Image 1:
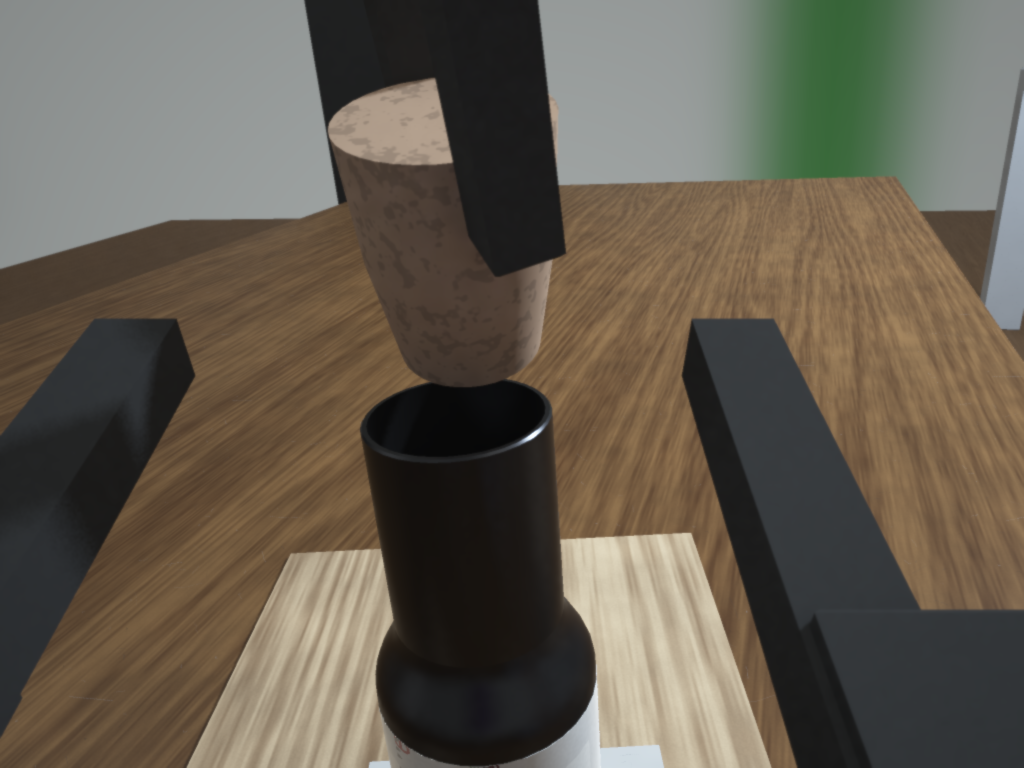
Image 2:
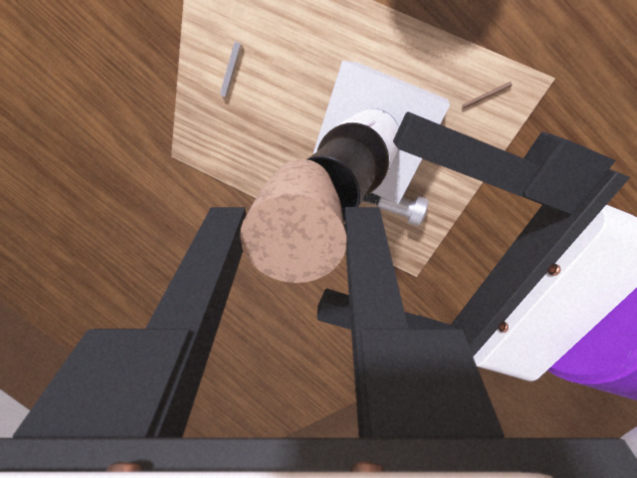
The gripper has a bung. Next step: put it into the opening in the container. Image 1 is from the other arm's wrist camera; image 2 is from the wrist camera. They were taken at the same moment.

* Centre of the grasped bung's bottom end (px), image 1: (471, 341)
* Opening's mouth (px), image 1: (456, 413)
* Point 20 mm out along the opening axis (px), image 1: (444, 313)
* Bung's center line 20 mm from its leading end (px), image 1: (460, 251)
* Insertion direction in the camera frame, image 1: [0.08, 0.92, 0.39]
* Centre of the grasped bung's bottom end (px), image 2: (302, 187)
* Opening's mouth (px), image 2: (323, 193)
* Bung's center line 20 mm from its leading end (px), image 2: (299, 208)
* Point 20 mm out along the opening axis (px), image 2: (310, 208)
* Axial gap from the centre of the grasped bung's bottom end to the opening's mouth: 11.3 mm
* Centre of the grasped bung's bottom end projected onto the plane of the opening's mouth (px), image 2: (310, 180)
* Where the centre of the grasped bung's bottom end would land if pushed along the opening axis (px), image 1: (476, 394)
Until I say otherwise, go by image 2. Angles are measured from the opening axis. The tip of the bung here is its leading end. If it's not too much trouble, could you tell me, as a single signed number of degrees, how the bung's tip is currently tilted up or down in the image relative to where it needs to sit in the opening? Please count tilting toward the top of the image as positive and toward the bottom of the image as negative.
+5°
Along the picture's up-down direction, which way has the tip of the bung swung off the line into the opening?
Upward
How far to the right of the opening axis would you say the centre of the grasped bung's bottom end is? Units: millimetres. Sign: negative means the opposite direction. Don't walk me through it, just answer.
-6.6
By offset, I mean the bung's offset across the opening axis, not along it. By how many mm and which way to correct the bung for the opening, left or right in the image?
6.6 mm right
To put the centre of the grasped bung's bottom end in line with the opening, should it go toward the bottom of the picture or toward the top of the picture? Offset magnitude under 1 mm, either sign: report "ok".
Down
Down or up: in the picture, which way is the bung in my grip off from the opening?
up
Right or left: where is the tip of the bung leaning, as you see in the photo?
left
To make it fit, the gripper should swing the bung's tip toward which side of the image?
Right
